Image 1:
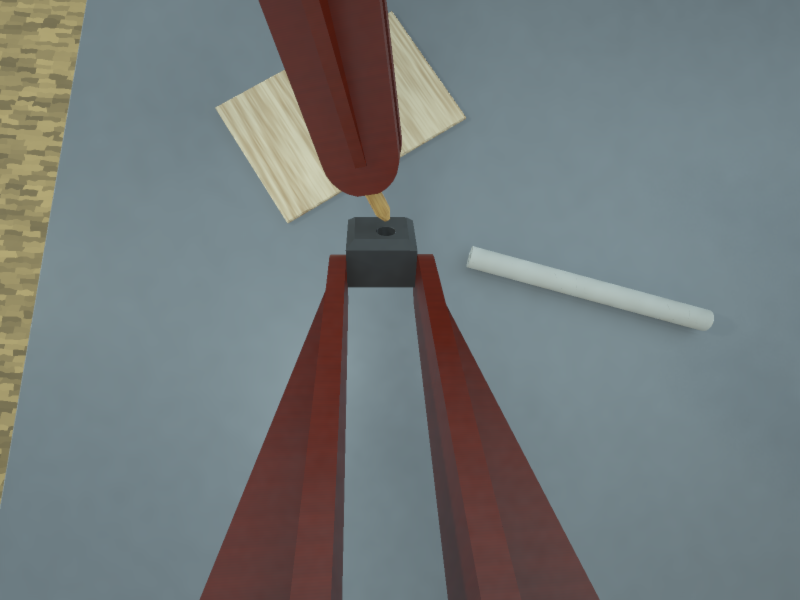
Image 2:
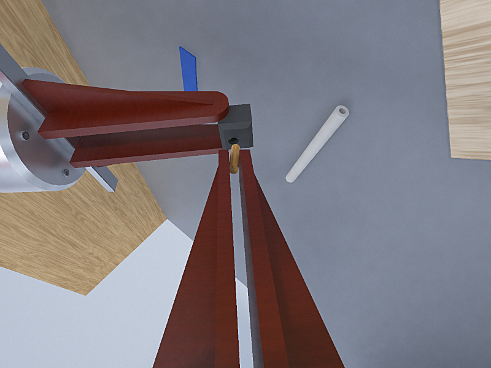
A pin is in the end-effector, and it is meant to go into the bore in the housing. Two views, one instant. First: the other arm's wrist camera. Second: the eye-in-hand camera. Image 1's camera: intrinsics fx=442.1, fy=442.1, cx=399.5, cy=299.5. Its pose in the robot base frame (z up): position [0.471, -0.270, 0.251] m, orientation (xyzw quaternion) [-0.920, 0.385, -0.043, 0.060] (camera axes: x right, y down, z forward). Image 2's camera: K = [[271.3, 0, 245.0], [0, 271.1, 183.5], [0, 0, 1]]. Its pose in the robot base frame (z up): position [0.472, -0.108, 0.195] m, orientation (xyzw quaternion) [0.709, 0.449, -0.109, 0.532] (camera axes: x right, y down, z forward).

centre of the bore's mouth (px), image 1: [386, 230]
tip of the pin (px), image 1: [386, 219]
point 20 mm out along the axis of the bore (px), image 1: [387, 167]
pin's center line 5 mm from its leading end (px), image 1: [379, 205]
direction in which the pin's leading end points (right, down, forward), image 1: [0.40, 0.67, 0.63]
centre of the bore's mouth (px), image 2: [233, 141]
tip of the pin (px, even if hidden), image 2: [235, 145]
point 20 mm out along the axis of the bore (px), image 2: [235, 170]
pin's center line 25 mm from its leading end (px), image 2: [233, 167]
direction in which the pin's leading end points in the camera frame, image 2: [0.02, -0.53, 0.85]
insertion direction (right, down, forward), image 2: [-0.06, -0.84, 0.54]
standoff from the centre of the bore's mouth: 3.4 mm
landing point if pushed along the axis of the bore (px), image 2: [235, 141]
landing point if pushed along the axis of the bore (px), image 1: [386, 228]

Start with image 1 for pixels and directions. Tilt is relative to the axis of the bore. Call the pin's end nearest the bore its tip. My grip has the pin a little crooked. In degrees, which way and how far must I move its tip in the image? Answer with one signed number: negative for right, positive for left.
25.7°

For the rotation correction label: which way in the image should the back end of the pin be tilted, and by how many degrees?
Right, 25.7°

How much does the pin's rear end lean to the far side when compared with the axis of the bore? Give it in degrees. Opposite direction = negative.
-4.2

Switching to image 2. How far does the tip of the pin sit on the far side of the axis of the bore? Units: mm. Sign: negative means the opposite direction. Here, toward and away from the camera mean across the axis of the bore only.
0.1
